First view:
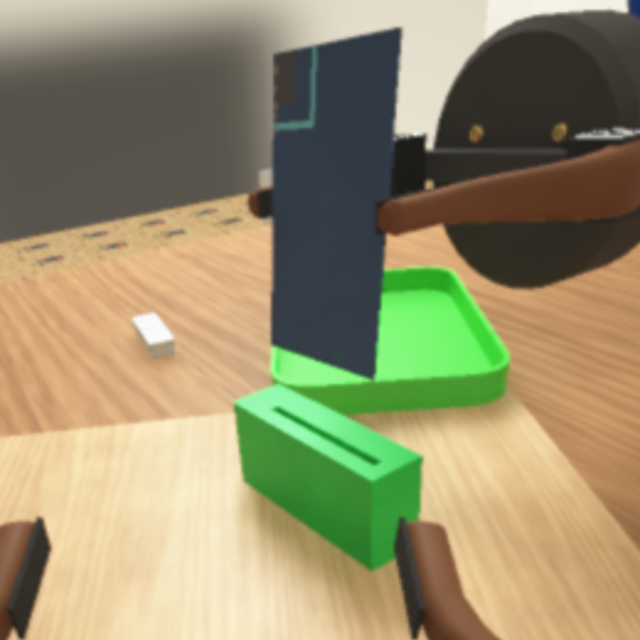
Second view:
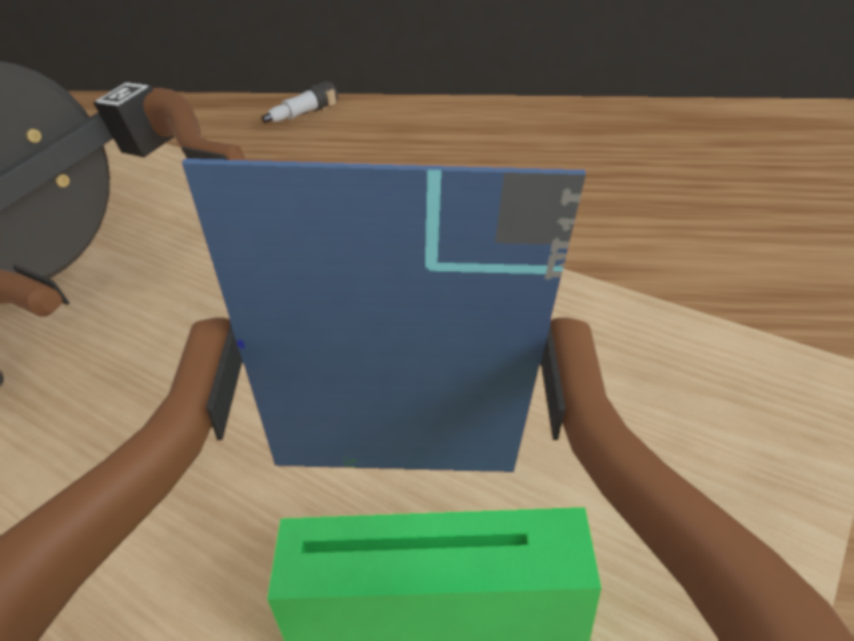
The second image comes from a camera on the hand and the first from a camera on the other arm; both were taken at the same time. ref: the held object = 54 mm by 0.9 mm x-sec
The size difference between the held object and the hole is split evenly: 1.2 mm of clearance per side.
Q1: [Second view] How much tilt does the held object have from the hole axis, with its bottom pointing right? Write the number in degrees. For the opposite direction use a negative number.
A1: -3
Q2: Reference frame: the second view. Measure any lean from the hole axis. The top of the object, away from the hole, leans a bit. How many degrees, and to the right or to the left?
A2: 3° to the right
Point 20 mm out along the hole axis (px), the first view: (319, 380)
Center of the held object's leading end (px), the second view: (394, 468)
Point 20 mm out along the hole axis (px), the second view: (408, 495)
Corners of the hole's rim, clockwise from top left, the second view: (302, 540), (526, 532), (527, 544), (300, 552)
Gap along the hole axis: 27.9 mm
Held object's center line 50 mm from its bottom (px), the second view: (389, 331)
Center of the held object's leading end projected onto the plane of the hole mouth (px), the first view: (321, 437)
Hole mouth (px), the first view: (322, 433)
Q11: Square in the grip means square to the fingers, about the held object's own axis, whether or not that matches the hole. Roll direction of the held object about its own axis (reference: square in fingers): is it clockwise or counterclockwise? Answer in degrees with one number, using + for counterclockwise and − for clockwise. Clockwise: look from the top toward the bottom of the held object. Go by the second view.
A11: -1
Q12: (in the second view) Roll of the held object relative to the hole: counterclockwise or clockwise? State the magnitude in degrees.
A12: Clockwise, 2 degrees
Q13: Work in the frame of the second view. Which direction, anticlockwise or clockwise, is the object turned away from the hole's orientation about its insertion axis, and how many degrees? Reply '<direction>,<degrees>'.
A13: clockwise,2
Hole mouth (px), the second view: (413, 542)
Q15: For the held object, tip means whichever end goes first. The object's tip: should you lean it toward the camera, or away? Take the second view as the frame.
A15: toward
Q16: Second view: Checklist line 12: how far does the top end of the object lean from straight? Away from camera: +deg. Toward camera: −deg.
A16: -10°
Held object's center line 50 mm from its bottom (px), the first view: (325, 190)
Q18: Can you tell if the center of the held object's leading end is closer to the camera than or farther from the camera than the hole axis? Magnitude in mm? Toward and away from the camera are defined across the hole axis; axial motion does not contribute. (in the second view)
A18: Farther, 2.4 mm
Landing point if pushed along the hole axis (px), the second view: (403, 535)
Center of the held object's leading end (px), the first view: (318, 361)
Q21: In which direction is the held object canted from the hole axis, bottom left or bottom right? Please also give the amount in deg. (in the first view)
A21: Left, 5 degrees
